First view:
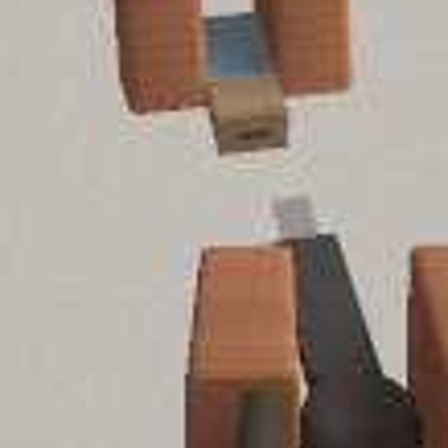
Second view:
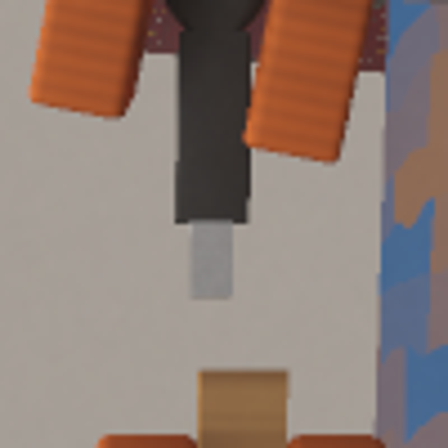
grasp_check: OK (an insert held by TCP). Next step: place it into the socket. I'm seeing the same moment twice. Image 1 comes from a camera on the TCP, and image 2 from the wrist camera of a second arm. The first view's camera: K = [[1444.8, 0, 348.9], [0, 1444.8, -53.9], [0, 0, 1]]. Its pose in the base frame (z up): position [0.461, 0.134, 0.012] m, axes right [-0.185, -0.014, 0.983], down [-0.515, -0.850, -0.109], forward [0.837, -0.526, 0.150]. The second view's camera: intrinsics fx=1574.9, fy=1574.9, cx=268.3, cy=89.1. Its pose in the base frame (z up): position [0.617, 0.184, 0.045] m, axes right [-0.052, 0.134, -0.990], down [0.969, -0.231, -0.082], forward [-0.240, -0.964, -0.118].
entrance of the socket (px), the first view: (253, 134)
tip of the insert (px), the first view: (290, 200)
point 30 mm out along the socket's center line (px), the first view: (301, 301)
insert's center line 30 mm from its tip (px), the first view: (345, 381)
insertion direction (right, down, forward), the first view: [-0.23, -0.51, 0.83]
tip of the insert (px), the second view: (211, 296)
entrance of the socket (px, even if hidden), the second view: (242, 370)
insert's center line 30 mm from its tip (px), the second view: (214, 33)
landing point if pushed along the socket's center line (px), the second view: (210, 372)
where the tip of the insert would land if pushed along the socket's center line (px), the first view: (277, 159)
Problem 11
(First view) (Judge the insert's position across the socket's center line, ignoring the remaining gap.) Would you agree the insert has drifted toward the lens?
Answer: No
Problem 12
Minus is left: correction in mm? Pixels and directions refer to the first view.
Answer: -2.1 mm
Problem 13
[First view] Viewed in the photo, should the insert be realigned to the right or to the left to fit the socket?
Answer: Left
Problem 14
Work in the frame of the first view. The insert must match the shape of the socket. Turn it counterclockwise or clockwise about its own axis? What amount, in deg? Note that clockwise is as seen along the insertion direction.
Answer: Can't tell exactly from this view: probably between 17.0° clockwise and 18.0° counterclockwise. I'd look again from closer, or from another side.
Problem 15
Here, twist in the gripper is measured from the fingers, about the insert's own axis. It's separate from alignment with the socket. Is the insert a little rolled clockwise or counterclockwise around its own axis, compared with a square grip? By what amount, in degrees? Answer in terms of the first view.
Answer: Hard to tell from this view: somewhere between 14.0° clockwise and 21.0° counterclockwise. I'd look again from closer, or from another side.
